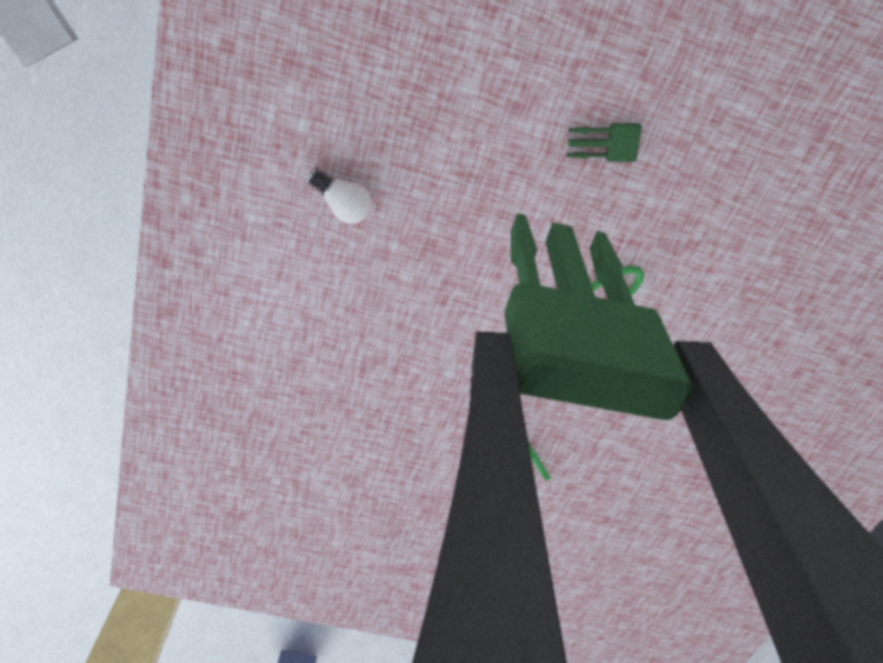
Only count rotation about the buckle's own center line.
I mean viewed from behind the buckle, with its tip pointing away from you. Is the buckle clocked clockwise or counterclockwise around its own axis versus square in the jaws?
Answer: clockwise
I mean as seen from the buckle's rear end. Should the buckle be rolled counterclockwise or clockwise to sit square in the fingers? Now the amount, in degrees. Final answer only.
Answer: counterclockwise, 9.4°
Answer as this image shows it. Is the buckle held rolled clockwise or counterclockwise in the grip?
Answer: clockwise
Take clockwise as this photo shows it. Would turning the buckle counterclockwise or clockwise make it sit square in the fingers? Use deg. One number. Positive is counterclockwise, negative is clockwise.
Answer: 9.4
